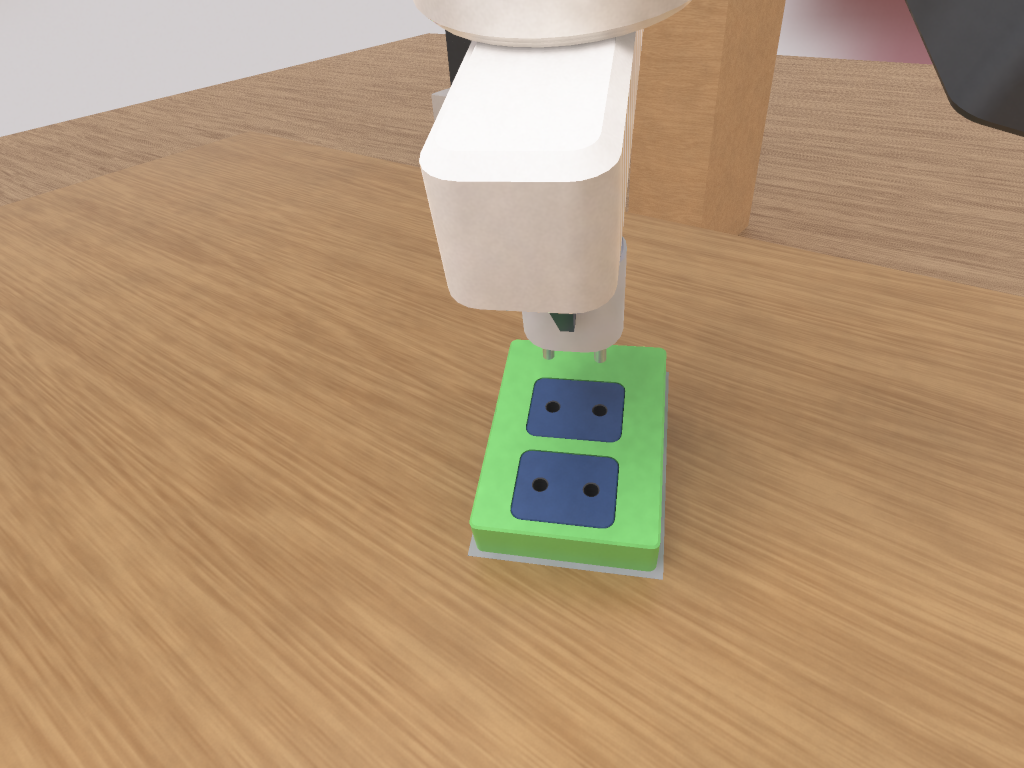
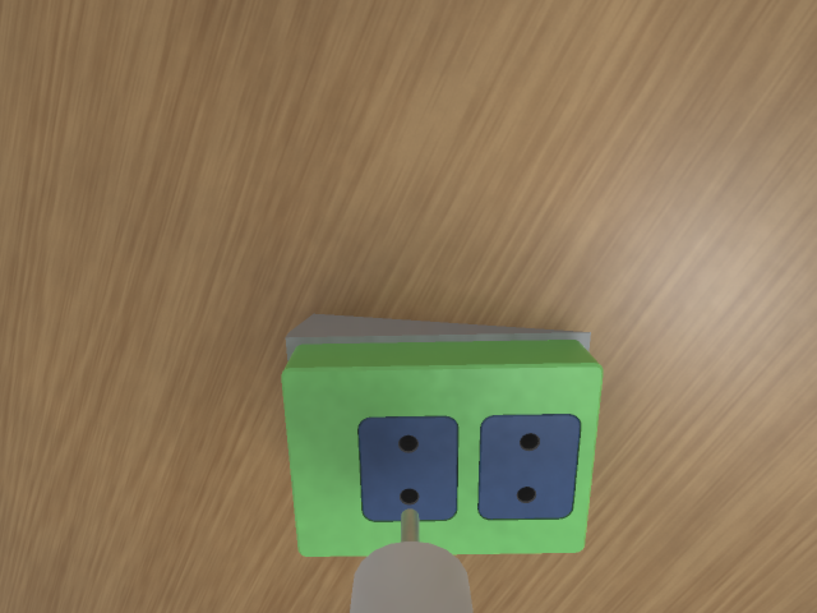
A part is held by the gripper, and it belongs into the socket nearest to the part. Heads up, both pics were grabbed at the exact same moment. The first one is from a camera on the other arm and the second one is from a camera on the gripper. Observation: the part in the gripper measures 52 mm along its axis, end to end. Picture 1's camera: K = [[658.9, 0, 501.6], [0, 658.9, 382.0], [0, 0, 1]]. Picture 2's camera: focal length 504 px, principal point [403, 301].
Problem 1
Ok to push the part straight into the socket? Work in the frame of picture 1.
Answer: Yes. It's lined up and straight, so push it straight in.
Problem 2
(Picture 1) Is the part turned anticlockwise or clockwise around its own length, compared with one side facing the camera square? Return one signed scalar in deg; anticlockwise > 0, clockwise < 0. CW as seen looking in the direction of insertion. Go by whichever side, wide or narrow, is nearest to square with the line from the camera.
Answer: -8
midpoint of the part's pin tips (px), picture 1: [574, 357]
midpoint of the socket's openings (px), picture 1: [576, 408]
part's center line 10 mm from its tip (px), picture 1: [573, 339]
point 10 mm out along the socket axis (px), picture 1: [575, 393]
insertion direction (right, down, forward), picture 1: [0.11, 0.64, 0.76]
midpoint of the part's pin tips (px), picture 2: [410, 546]
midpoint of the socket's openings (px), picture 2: [408, 470]
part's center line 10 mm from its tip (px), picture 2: [410, 579]
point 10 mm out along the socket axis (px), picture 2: [409, 492]
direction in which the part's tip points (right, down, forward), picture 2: [0.00, -0.29, 0.96]
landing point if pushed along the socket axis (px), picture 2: [409, 470]
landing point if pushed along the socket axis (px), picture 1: [576, 408]
